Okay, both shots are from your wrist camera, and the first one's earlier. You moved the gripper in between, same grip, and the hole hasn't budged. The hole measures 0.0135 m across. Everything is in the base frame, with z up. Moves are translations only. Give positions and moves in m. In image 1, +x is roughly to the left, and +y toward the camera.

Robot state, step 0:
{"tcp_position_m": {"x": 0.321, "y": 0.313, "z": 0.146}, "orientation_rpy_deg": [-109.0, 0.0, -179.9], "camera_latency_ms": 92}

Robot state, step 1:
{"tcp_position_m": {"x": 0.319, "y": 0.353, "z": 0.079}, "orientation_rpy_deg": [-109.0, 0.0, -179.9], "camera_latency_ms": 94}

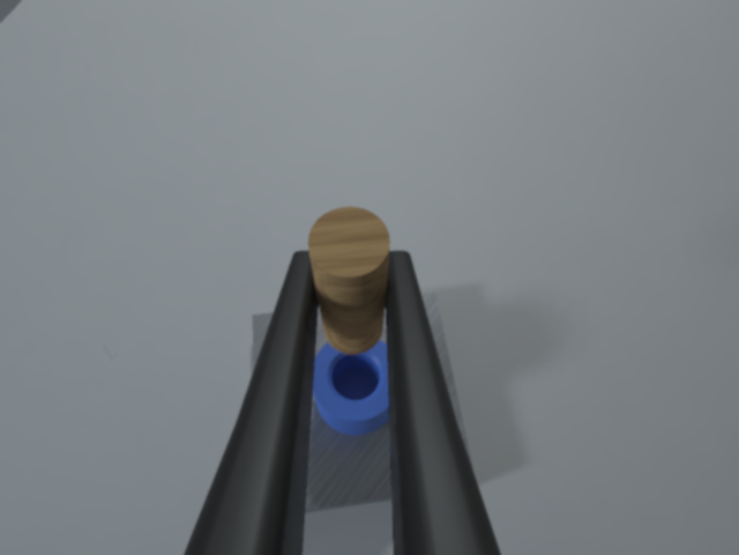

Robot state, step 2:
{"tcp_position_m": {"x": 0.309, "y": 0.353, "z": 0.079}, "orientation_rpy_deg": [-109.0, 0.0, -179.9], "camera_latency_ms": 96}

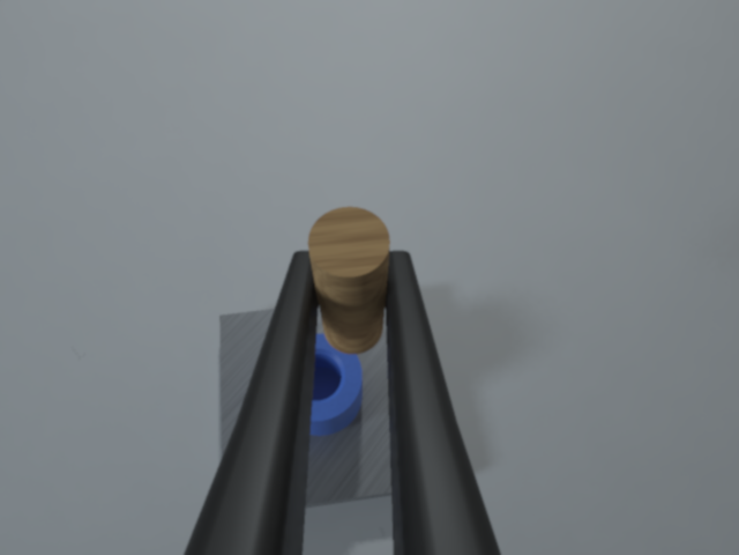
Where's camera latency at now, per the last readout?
96 ms

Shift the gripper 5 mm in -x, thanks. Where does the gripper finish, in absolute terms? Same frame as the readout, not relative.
{"x": 0.304, "y": 0.353, "z": 0.079}
